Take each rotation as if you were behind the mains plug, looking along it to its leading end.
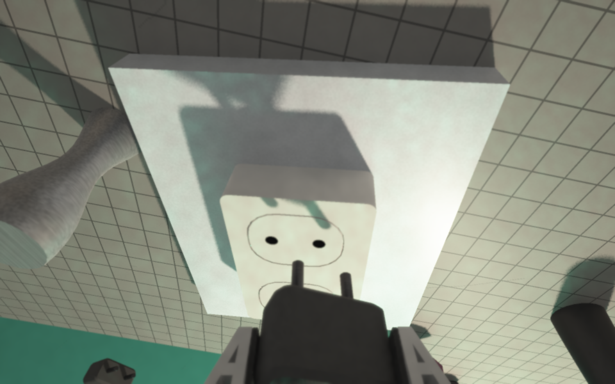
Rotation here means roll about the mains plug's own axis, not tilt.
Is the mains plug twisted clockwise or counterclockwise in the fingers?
Clockwise
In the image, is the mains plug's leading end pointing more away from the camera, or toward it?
Away
